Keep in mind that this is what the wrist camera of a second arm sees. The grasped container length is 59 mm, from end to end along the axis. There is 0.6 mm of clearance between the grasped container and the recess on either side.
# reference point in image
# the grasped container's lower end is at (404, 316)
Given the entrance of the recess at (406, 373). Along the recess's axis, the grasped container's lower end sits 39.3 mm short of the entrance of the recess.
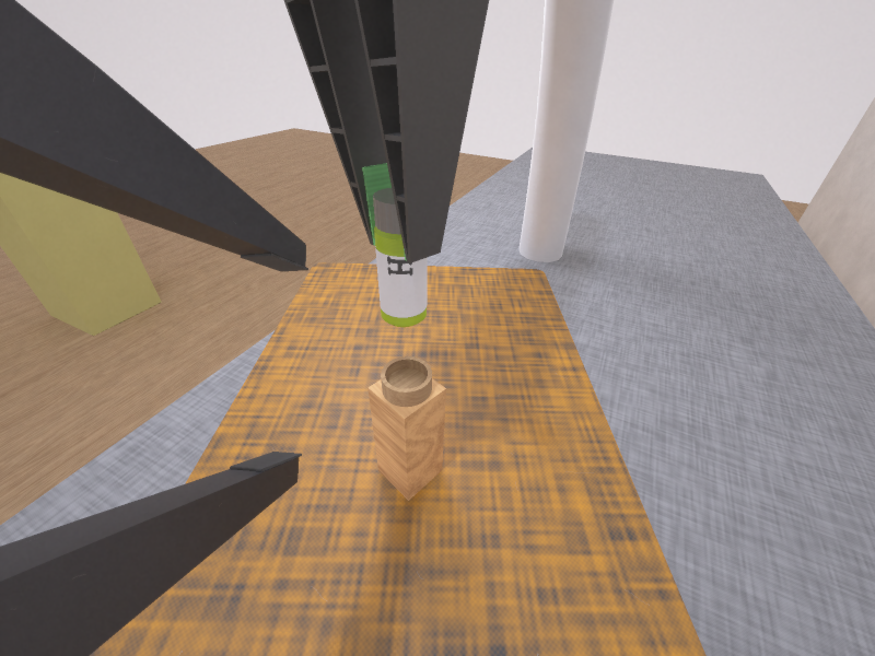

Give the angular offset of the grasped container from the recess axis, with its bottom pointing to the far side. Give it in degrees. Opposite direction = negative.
+0.1
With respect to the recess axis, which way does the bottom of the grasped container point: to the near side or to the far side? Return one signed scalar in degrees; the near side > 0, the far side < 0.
-0.1
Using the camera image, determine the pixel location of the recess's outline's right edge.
(427, 372)
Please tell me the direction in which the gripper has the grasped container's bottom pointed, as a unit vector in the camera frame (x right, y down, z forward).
[-0.04, 0.79, 0.61]
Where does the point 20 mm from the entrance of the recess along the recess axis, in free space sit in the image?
(405, 345)
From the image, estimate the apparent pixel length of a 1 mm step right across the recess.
1.8
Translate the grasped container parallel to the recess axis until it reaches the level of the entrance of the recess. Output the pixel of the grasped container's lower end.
(406, 373)
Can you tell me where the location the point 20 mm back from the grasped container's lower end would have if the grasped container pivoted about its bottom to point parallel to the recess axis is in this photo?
(402, 281)
